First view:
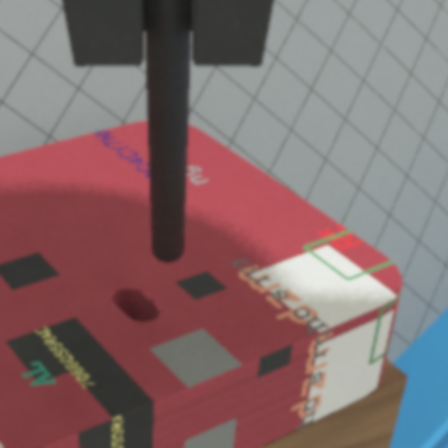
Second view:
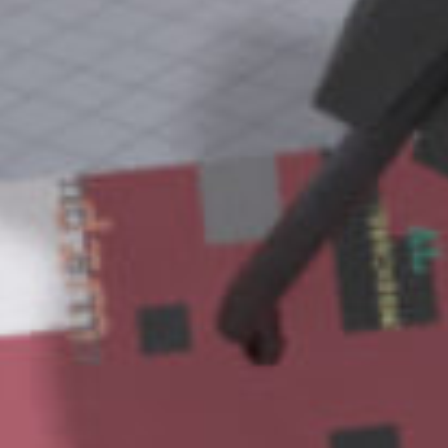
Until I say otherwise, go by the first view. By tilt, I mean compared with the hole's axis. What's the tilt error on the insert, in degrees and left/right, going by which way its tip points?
2° right
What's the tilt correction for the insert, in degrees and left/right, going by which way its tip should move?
2° left
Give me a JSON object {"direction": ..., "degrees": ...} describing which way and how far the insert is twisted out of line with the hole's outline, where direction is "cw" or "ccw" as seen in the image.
{"direction": "cw", "degrees": 33}
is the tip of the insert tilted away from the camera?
yes
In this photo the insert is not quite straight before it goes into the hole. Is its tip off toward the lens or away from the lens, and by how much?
Away from the lens, 30°
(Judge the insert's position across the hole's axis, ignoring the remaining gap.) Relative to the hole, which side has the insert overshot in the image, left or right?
Right
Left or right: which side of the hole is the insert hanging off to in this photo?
right
